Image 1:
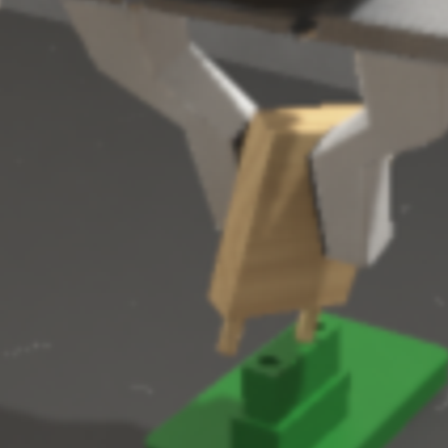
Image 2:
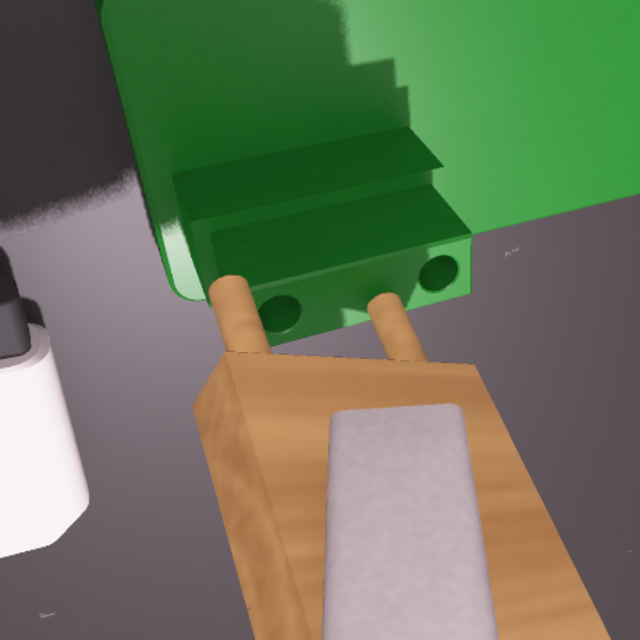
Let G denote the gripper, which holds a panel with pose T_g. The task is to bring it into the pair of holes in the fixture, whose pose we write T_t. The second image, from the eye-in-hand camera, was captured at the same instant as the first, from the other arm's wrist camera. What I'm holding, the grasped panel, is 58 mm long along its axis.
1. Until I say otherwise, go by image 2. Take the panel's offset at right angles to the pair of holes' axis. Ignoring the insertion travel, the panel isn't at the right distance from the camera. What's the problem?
It's too close to the camera.
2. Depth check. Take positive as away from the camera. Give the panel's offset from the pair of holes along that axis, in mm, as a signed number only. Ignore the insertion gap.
-5.2
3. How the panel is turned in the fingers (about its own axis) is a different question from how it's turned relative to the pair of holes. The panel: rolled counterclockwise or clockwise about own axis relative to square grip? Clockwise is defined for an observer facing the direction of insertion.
Clockwise
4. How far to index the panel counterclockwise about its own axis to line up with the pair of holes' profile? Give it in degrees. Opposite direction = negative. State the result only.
28
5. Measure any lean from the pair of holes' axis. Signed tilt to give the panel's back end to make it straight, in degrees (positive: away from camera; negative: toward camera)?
-14°
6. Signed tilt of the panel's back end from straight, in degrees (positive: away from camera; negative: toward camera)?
+14°
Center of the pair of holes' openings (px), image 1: [293, 343]
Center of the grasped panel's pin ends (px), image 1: [265, 344]
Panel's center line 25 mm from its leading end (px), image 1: [291, 254]
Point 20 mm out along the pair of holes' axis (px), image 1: [294, 264]
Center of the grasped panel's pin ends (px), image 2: [309, 293]
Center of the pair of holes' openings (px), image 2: [362, 294]
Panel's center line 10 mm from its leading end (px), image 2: [336, 362]
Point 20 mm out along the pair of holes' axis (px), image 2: [426, 401]
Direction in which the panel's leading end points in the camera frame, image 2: [-0.37, -0.76, 0.53]
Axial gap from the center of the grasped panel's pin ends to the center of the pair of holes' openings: 1.6 mm
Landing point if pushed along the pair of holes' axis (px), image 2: [305, 285]
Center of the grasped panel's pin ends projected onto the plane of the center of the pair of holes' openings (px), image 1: [265, 351]
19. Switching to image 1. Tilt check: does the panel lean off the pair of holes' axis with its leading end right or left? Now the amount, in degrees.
Left, 12°
